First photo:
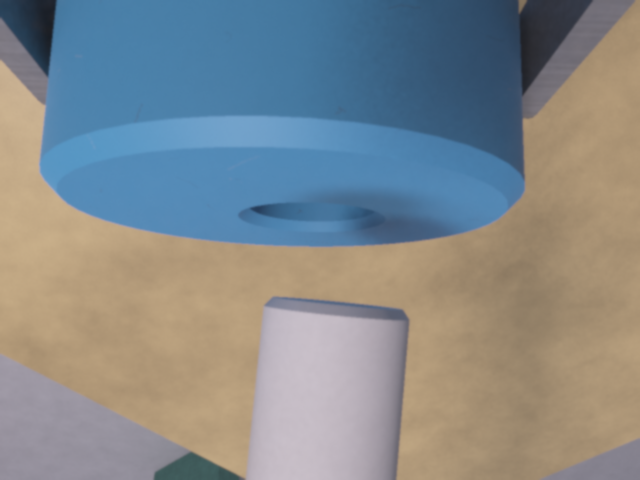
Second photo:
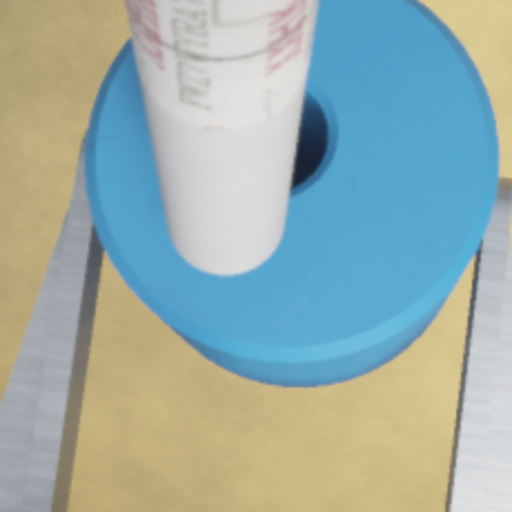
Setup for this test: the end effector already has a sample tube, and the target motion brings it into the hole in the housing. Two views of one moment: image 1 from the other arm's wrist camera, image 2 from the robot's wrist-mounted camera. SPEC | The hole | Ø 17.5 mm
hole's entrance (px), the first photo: [312, 219]
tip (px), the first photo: [337, 303]
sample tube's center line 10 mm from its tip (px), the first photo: [328, 397]
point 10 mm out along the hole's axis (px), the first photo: [310, 291]
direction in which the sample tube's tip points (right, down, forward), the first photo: [0.10, -0.99, 0.08]
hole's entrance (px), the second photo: [267, 132]
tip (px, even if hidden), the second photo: [225, 219]
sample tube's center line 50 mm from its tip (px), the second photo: [223, 76]
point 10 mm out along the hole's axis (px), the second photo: [264, 113]
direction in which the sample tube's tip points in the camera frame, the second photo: [-0.01, 0.27, 0.96]
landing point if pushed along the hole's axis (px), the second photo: [233, 236]
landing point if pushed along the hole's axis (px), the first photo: [339, 191]
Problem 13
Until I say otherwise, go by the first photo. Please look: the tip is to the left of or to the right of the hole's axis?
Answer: right
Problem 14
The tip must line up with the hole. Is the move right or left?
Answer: left
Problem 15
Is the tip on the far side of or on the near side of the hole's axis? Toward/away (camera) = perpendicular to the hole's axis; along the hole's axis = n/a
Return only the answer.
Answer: near side
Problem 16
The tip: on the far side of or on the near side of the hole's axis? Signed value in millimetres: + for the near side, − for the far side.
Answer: 16
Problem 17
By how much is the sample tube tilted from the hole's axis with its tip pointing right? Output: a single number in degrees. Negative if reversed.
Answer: 4
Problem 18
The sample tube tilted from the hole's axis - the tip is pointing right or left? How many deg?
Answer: right, 4 degrees
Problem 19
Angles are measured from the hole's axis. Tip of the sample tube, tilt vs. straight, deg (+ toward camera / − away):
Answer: 5°
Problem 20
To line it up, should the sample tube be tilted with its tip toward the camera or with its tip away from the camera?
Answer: Tilt it 5° with its tip away from the camera.
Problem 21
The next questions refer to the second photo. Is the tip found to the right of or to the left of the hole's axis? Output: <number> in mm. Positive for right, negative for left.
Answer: -5
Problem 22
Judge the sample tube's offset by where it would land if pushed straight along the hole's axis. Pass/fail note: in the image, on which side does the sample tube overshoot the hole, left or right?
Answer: Left
